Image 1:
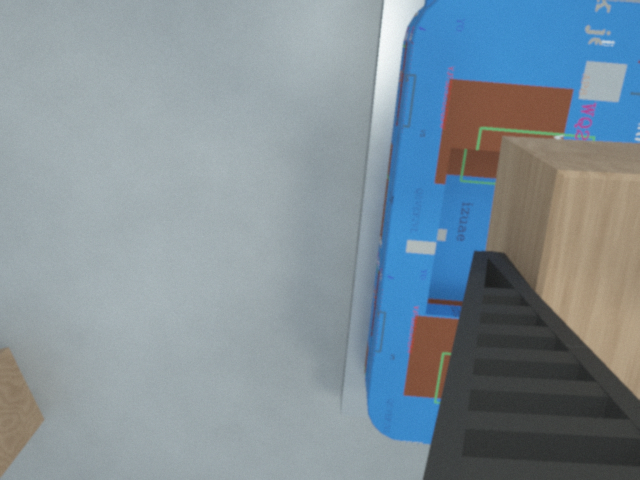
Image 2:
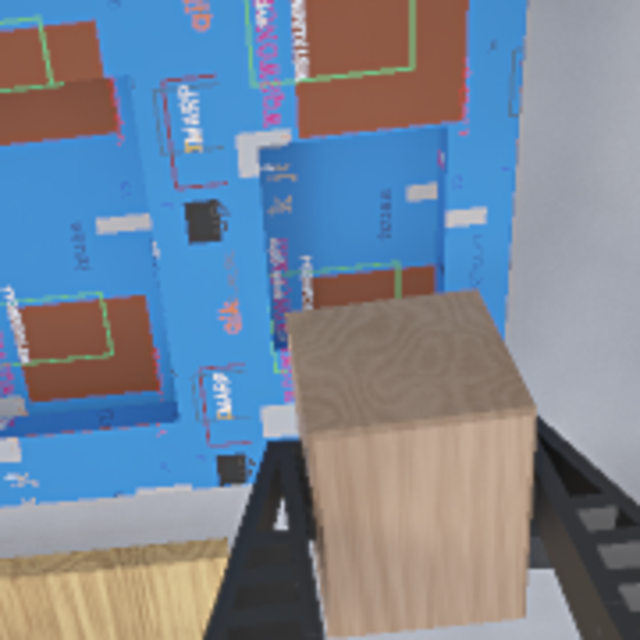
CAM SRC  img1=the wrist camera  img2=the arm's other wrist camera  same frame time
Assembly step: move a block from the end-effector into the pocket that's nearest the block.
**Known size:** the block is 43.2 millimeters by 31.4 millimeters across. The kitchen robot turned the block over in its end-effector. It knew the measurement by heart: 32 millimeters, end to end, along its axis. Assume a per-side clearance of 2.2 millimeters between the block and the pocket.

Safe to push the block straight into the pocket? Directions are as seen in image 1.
No. Shift the block 0.0016 m to the left and 0.0115 m toward the bottom of the picture. Then push it straight in.
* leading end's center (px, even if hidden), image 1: (561, 243)
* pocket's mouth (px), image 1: (503, 240)
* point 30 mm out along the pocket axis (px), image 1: (539, 285)
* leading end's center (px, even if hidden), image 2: (384, 400)
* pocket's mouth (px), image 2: (355, 245)
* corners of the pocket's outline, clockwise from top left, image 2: (257, 146), (448, 125), (442, 334), (273, 351)
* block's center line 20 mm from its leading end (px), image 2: (408, 479)
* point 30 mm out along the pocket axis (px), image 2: (383, 330)
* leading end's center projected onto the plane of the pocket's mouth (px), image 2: (353, 295)
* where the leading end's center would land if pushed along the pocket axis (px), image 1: (514, 199)
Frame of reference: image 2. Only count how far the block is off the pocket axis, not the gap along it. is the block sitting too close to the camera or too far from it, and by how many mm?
too far from the camera, 11.1 mm
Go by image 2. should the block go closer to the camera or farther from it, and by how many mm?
closer to the camera, 11.1 mm
